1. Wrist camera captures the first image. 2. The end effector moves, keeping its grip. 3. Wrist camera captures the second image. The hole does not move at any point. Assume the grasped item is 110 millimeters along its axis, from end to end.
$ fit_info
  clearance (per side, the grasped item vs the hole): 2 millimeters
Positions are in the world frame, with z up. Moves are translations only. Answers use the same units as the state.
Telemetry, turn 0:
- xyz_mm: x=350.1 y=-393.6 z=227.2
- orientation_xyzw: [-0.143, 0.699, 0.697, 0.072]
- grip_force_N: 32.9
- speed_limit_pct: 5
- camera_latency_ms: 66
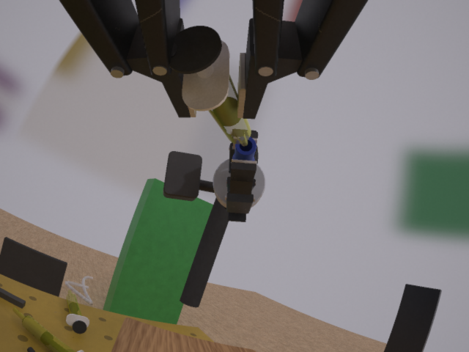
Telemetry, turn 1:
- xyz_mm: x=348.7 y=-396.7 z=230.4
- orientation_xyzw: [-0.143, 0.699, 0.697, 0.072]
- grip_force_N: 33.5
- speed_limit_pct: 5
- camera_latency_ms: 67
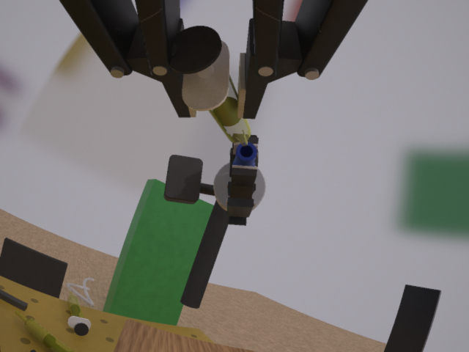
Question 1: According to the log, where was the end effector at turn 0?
x=350.1 y=-393.6 z=227.2

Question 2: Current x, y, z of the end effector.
x=348.7 y=-396.7 z=230.4
